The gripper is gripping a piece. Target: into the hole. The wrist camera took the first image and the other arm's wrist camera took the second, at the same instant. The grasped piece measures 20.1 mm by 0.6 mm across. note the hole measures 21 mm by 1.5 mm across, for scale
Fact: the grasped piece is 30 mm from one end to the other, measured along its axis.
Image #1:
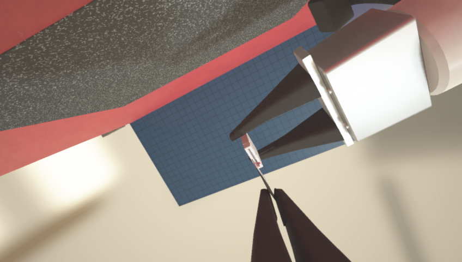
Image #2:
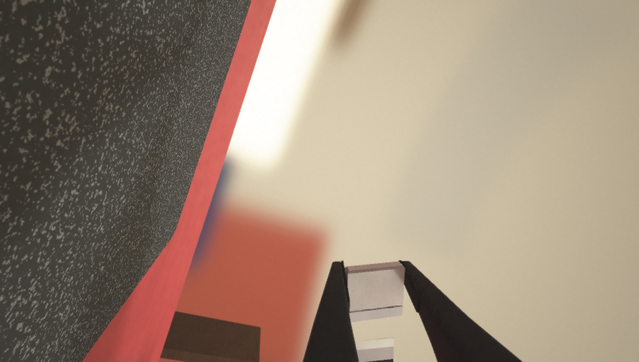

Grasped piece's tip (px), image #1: (258, 168)
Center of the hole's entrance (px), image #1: (254, 158)
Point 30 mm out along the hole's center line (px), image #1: (264, 187)
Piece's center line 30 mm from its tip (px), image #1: (274, 198)
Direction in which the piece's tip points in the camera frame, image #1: [-0.22, -0.45, 0.87]
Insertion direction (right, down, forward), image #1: [-0.14, -0.52, 0.84]
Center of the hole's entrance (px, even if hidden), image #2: (373, 316)
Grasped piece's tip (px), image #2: (372, 339)
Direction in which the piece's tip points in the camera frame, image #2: [0.00, -0.99, -0.10]
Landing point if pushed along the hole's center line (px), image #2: (372, 316)
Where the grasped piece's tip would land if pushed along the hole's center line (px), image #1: (254, 157)

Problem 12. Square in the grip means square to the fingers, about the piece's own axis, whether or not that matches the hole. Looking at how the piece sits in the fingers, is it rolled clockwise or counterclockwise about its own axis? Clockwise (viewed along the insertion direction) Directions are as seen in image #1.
Counterclockwise

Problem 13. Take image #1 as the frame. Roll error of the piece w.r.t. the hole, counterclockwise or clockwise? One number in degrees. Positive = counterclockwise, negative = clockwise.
2

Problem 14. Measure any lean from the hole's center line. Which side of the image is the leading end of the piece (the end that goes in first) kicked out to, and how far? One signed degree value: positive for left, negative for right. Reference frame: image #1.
6°

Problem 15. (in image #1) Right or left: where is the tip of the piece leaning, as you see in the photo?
left
